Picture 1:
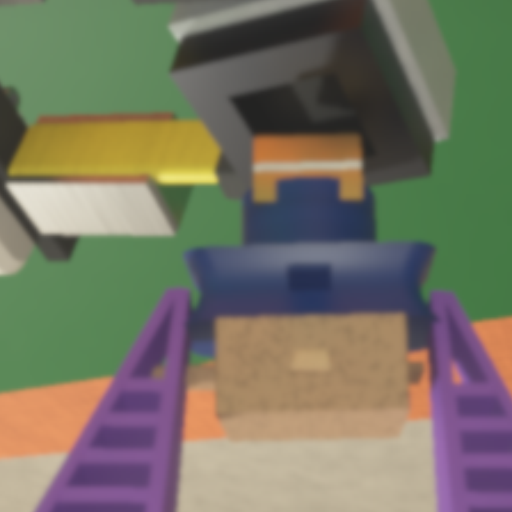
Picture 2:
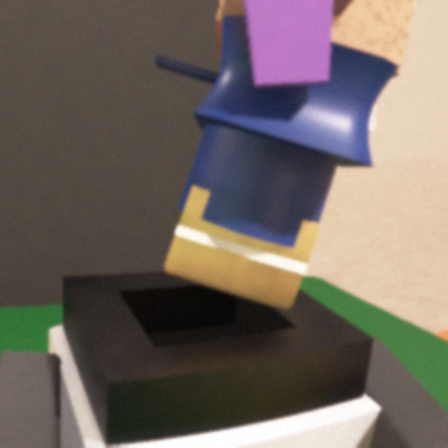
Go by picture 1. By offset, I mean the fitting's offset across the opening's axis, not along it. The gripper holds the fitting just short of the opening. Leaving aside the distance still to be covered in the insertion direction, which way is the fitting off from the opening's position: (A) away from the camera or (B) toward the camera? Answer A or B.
A

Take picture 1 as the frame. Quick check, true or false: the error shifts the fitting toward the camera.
False

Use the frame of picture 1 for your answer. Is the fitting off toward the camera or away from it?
away

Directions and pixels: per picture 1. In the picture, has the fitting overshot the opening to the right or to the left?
It has overshot to the right.

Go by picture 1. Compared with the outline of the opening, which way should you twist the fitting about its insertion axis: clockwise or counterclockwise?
Twist it counterclockwise.

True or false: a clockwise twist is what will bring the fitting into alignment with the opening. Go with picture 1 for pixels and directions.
False

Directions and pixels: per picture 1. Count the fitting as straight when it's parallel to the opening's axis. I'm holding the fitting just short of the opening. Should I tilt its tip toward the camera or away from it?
Away from the camera.

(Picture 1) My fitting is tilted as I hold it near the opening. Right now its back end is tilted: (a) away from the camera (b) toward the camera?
a

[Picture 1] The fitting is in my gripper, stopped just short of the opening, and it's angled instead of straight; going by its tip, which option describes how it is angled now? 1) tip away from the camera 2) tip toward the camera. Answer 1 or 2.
2

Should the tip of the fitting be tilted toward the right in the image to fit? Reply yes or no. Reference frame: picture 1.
yes
